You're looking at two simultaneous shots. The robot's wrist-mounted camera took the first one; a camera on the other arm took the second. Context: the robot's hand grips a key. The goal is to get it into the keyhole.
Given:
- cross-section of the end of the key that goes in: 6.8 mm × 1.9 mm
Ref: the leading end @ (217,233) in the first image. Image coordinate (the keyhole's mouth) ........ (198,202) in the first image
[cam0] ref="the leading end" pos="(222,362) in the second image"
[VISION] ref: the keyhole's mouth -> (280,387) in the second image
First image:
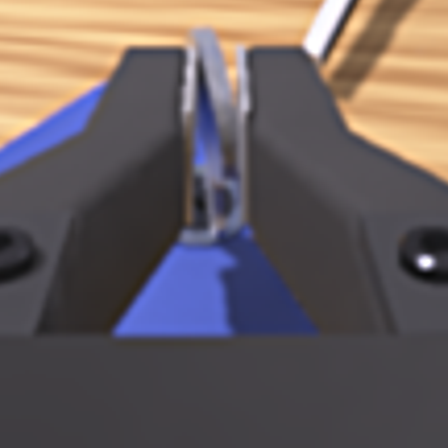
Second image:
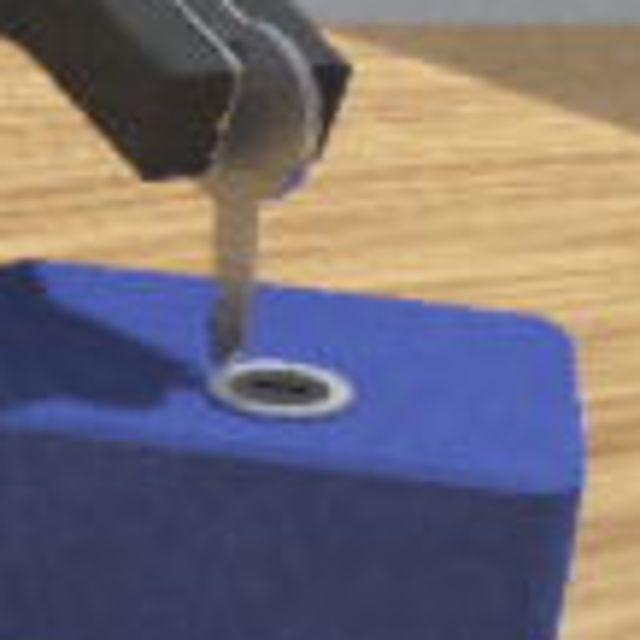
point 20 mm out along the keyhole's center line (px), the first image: (196,125)
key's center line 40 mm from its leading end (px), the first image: (210,65)
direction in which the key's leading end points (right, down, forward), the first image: [0.03, 0.71, 0.70]
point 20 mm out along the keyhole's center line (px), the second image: (291,233)
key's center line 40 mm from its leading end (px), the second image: (243,49)
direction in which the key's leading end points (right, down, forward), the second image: [-0.02, 0.94, 0.35]
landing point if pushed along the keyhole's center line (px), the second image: (222,371)
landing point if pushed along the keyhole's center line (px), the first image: (217,238)
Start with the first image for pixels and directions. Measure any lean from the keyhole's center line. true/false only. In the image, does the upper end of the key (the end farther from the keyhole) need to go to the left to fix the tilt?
false
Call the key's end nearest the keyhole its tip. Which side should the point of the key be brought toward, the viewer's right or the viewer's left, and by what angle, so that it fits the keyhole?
The viewer's left, 2°
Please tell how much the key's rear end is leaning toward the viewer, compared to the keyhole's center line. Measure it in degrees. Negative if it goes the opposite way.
1
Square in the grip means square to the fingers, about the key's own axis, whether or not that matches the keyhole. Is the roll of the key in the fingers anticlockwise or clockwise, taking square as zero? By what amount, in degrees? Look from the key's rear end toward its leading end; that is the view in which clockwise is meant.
Can't tell exactly from this view: somewhere between 1° clockwise and 32° anticlockwise. I'd look again from closer, or from another side.
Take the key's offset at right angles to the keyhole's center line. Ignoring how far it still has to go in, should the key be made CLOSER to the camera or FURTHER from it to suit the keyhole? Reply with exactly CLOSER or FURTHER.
FURTHER
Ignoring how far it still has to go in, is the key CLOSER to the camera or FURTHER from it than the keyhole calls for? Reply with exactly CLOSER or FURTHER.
CLOSER
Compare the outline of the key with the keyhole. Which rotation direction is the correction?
Counterclockwise
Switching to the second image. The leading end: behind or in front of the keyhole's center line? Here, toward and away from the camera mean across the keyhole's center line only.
behind
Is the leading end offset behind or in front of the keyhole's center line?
behind
